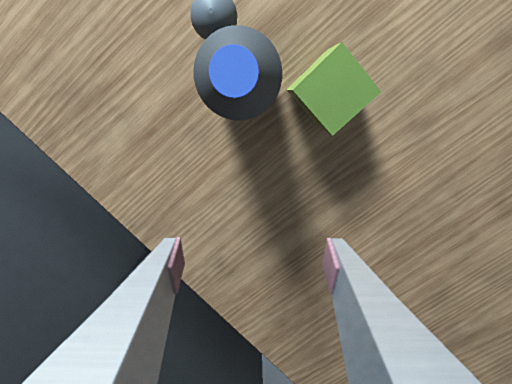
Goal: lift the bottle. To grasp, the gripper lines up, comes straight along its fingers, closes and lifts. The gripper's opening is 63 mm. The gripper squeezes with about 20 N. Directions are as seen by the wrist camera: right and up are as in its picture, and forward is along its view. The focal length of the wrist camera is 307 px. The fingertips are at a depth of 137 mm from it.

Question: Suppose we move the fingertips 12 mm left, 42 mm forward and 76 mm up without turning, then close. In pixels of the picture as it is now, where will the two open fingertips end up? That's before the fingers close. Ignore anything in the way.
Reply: (179, 106) and (288, 107)

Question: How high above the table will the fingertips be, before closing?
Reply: 159 mm

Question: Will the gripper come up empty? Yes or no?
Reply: Yes

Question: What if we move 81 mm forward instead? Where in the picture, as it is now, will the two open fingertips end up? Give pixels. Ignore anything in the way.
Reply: (210, 228) and (299, 229)

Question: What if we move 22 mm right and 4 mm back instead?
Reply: (233, 252) and (377, 252)
